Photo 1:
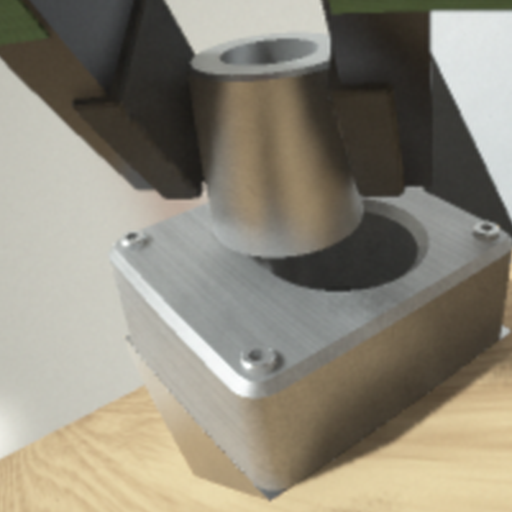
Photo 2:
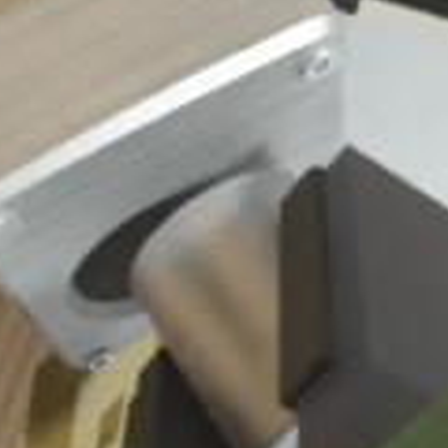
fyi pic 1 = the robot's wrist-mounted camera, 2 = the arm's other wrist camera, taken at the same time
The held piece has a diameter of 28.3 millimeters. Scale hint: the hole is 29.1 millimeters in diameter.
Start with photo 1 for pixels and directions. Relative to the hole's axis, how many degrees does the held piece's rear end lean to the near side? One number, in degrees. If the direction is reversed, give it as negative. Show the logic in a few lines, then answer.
Leading end at (287, 216)
30 mm back along its center line: (270, 60)
If it were straight, that would be at (279, 61)
The difference has a component of 1.4 px to the far side
At about 1.73 px/mm, that's 1.4 / 1.73 = 0.8 mm
Its rear end leans asin(0.8 / 30) = 2° that way, so its leading end points to the near side
Final answer: -2
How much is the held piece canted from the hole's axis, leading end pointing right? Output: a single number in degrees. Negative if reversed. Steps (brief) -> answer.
Leading end at (287, 216)
30 mm back along its center line: (270, 60)
If it were straight, that would be at (279, 61)
The difference has a component of 9.1 px left
At about 5.92 px/mm, that's 9.1 / 5.92 = 1.5 mm
Its rear end leans asin(1.5 / 30) = 3° that way, so its leading end points right
Final answer: 3
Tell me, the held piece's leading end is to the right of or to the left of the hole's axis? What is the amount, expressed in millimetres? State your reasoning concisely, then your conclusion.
Leading end at (287, 216), hole at (342, 239)
Gap along the axis ≈ 4.9 mm
Pushed straight in, it lands at (289, 238)
Its miss has a component of 52.5 px left
Scale that way ≈ 5.23 px/mm
Offset = 52.5 / 5.23 = 10.0 mm
Final answer: 10.0 mm left
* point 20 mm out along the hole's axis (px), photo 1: (340, 142)
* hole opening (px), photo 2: (166, 255)
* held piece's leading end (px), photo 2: (217, 239)
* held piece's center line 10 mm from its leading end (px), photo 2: (254, 293)
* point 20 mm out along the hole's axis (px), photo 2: (230, 366)
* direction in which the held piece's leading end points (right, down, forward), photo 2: [-0.54, -0.79, 0.29]
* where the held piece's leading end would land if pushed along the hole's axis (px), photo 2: (201, 212)
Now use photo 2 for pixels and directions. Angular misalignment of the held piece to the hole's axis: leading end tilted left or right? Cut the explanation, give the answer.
left
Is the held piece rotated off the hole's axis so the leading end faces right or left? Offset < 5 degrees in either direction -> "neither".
neither
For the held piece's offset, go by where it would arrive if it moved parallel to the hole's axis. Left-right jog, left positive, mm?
7.6 mm
